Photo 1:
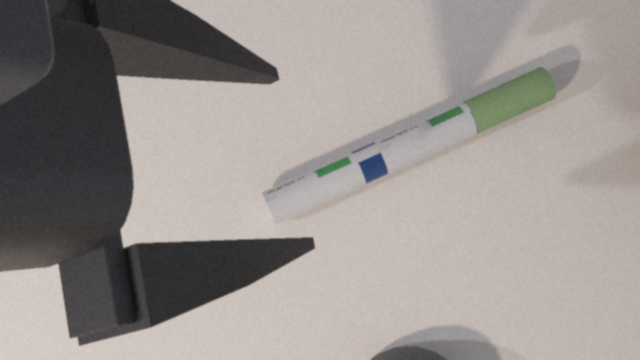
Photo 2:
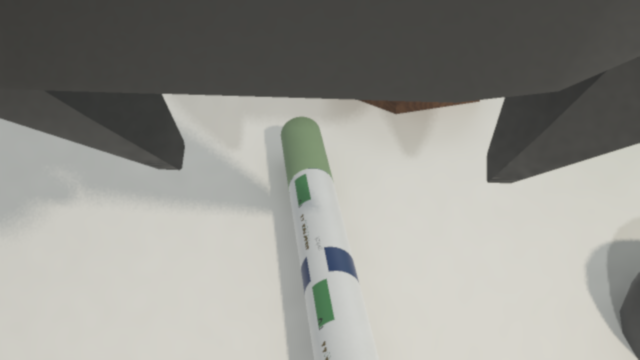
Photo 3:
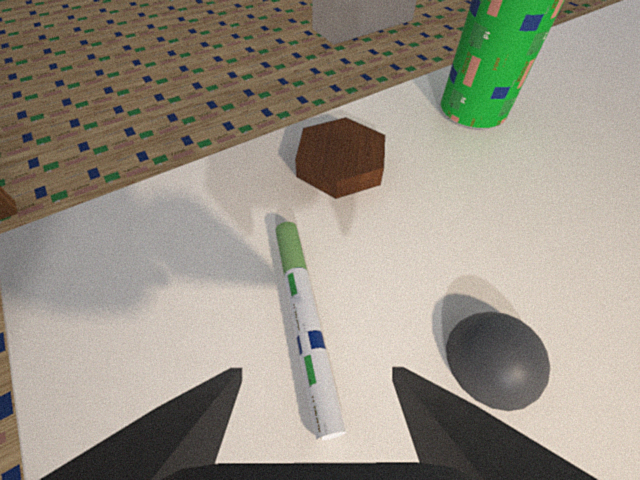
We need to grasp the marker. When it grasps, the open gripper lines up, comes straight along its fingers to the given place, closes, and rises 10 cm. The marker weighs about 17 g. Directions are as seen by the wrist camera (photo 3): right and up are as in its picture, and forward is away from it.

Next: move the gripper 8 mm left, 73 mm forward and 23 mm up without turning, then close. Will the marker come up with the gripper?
No

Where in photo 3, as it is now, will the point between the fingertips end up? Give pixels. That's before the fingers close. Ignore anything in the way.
(305, 291)

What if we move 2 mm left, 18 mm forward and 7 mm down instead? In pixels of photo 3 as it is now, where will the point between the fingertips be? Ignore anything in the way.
(312, 374)

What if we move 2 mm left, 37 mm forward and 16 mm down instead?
(313, 377)

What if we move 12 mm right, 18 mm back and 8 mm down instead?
(351, 414)

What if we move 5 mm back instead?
(318, 377)
